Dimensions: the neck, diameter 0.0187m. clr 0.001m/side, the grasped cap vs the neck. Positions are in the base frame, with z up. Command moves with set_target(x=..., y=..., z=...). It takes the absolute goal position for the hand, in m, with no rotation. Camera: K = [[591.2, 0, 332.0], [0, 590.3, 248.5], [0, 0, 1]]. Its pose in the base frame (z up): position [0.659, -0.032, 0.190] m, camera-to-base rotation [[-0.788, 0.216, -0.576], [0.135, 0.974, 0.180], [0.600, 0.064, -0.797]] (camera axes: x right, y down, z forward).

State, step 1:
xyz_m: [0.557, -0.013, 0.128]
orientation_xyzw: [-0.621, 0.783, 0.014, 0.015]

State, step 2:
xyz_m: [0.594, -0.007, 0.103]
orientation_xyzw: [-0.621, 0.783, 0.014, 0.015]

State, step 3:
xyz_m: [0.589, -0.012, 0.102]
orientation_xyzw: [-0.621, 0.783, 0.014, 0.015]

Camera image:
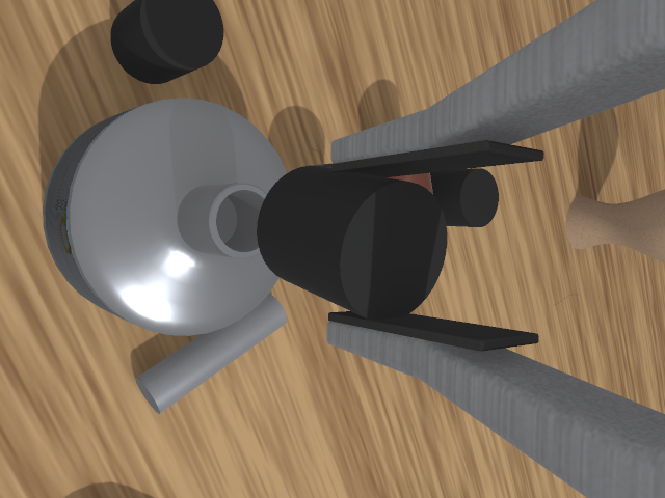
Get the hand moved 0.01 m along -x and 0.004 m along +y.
set_target(x=0.579, y=-0.008, z=0.102)
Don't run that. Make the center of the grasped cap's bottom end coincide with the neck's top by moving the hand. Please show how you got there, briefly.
Now at [0.589, -0.012, 0.102]
Move by [0.000, 0.000, -0.027]
x: 0.589 + 0.000 = 0.589
y: -0.012 + 0.000 = -0.012
z: 0.102 - 0.027 = 0.075
Answer: set_target(x=0.589, y=-0.012, z=0.075)
